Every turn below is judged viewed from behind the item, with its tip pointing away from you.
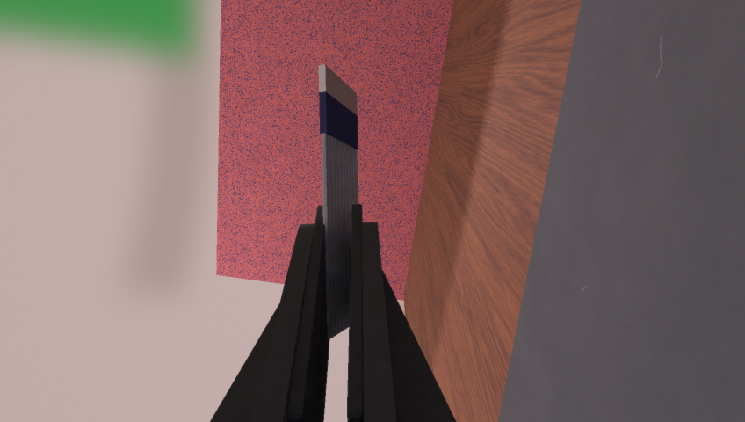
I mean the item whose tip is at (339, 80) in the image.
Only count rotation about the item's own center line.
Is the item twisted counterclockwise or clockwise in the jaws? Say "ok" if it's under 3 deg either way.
Counterclockwise
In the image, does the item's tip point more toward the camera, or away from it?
Away
